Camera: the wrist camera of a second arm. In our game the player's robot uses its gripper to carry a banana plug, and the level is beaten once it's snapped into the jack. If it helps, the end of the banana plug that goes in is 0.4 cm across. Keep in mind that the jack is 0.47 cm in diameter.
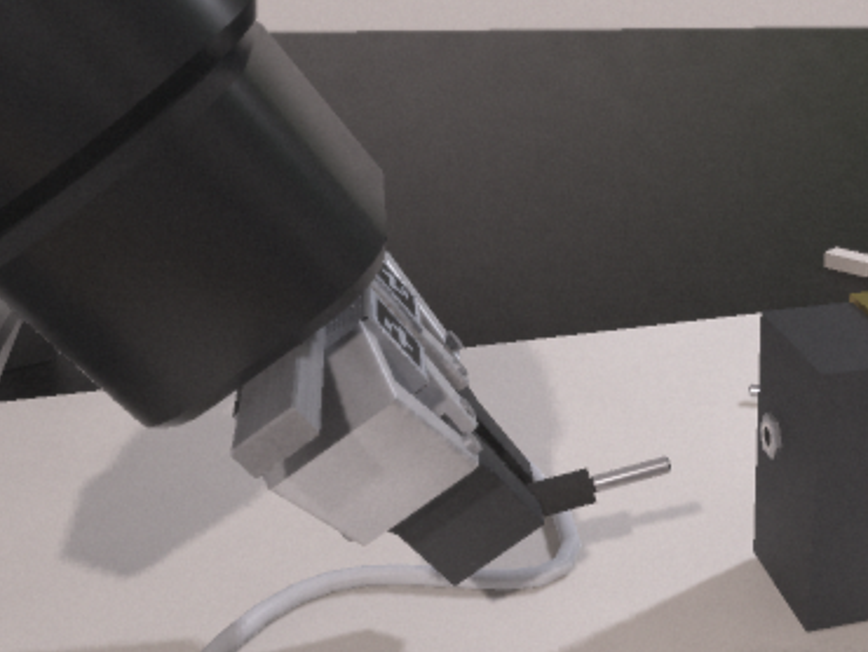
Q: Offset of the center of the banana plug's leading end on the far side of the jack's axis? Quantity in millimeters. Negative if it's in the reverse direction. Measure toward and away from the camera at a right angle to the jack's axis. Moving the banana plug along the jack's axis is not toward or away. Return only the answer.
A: -1
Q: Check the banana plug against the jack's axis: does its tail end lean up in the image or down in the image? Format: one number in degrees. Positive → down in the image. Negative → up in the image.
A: +7
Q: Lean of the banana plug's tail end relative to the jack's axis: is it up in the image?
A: No
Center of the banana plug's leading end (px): (669, 463)
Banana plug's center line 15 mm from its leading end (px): (605, 481)
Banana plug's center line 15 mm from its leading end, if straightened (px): (604, 473)
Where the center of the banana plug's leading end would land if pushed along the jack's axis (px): (770, 449)
